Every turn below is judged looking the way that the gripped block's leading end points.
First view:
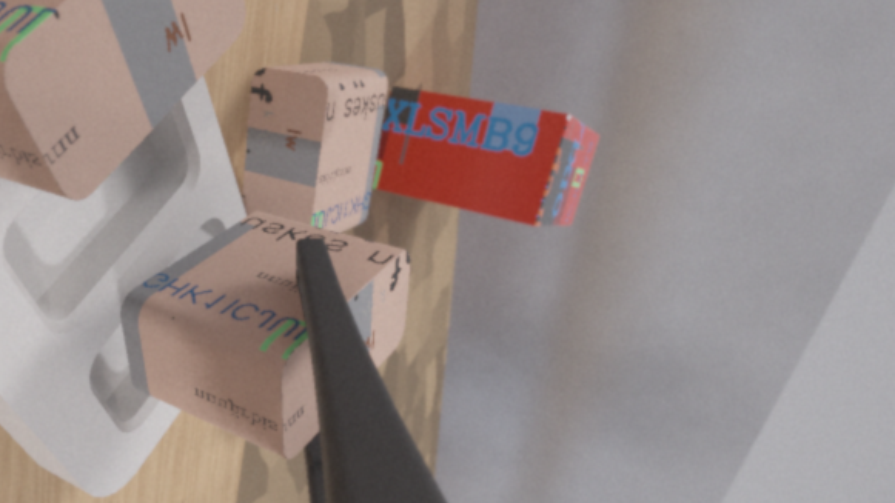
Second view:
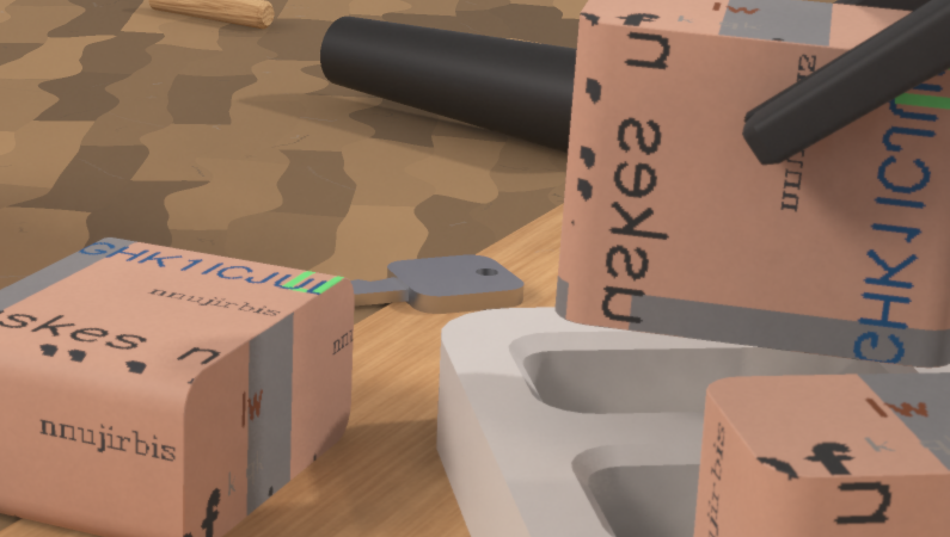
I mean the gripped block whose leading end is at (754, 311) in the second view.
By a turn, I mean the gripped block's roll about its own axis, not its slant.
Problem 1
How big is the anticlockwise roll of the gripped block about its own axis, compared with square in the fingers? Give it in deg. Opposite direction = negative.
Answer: 0.0
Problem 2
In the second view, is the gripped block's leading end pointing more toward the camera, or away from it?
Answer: Away
